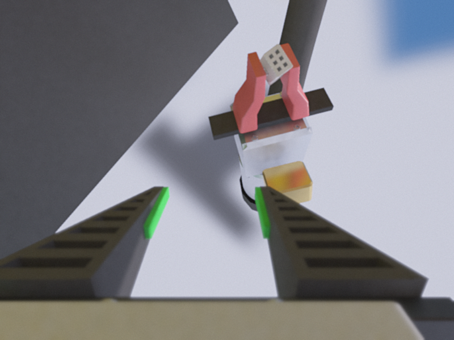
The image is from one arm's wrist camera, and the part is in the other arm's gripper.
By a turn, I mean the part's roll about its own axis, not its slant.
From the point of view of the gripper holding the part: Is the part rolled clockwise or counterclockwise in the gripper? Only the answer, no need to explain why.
clockwise
